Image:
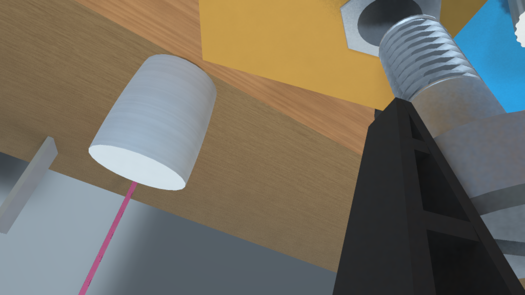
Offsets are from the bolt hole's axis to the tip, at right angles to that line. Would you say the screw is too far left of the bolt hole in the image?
No
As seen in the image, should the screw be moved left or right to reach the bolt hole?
Left
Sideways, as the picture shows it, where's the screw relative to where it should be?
Too far right
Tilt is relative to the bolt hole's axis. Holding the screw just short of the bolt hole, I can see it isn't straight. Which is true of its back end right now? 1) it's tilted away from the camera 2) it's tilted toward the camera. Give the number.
2
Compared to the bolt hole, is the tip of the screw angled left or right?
Left.
